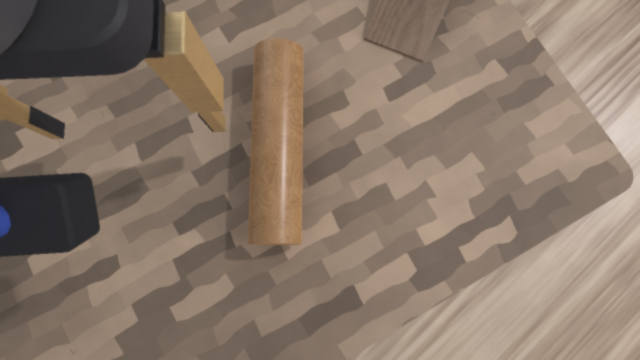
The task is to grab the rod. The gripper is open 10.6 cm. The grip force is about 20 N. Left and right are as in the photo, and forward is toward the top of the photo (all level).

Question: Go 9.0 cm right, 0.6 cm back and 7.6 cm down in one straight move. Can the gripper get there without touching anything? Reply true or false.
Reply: false
